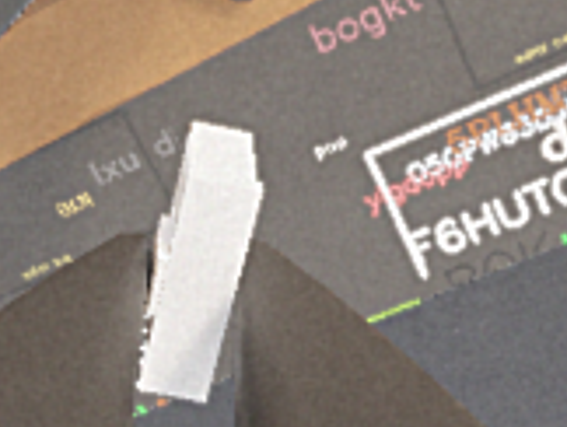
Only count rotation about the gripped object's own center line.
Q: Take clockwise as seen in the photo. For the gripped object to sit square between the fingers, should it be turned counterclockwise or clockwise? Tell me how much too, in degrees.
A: 9 degrees counterclockwise
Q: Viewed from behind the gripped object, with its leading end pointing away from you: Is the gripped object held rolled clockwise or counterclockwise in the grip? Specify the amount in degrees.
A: 9 degrees clockwise
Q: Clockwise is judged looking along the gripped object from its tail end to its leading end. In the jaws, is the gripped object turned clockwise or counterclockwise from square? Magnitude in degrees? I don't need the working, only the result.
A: 9 degrees clockwise
